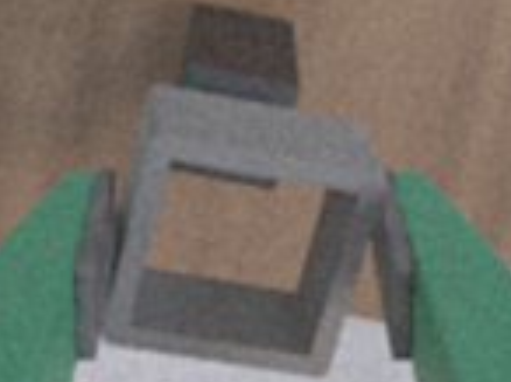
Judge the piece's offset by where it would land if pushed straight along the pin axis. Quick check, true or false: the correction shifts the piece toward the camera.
False
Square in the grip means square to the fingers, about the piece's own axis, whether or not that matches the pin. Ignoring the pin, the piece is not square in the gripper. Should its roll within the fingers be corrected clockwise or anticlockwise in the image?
Anticlockwise
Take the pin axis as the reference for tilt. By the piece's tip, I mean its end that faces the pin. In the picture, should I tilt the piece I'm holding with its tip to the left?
No
